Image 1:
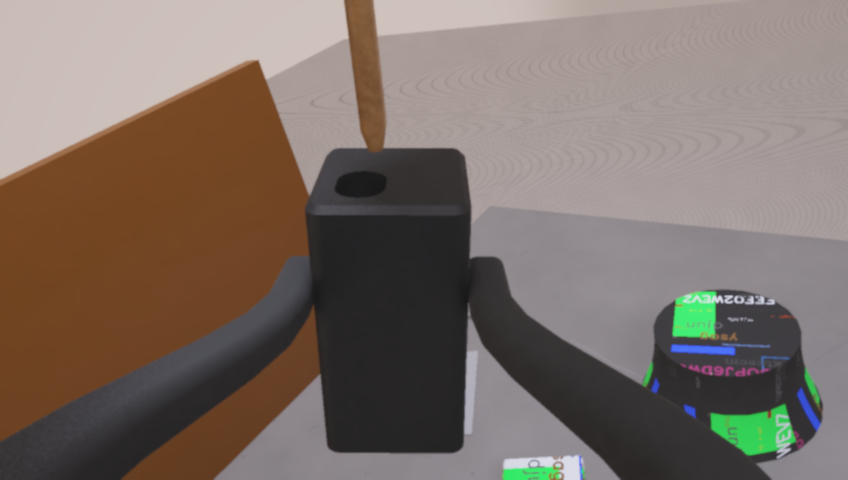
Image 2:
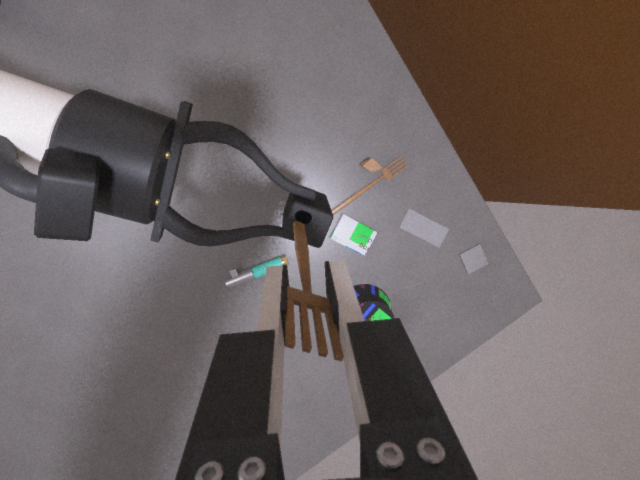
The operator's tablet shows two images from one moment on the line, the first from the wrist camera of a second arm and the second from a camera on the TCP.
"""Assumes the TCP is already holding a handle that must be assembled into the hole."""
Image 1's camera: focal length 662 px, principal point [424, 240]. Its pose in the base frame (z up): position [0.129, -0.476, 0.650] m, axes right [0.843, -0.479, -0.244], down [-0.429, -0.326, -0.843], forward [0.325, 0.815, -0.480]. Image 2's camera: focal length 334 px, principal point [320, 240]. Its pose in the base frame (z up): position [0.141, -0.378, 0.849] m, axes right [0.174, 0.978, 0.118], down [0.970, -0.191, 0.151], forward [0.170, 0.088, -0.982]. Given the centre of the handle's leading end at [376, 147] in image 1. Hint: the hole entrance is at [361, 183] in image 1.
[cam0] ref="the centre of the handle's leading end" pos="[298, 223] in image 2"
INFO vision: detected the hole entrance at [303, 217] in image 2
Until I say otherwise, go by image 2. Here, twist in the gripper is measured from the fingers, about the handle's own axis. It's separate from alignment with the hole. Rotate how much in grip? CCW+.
+24°
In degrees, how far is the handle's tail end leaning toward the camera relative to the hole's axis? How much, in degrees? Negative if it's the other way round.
4
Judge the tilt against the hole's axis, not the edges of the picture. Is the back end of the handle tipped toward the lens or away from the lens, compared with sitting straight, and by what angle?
Toward the lens, 4°
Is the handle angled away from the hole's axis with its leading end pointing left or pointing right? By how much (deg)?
1° left
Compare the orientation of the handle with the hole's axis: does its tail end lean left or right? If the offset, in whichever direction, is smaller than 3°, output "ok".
ok
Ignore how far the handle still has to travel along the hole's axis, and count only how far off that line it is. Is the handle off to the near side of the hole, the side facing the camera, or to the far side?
far
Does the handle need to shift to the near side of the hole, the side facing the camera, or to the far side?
near
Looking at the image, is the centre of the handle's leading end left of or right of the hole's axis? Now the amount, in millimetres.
4 mm left
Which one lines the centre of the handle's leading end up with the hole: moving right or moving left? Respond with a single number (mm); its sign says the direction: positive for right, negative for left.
4
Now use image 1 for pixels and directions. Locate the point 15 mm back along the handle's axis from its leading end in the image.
[366, 63]
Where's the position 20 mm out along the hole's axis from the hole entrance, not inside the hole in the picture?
[355, 77]
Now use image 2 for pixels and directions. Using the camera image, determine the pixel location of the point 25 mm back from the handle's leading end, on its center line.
[299, 234]
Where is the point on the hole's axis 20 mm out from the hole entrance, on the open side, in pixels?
[304, 226]
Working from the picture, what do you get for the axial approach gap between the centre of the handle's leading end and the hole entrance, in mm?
8
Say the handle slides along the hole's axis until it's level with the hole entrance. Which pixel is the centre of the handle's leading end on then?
[298, 219]
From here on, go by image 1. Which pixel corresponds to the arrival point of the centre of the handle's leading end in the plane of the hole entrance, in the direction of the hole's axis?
[377, 189]
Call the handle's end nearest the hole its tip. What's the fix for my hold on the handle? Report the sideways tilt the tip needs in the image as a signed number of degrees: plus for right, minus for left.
-4°
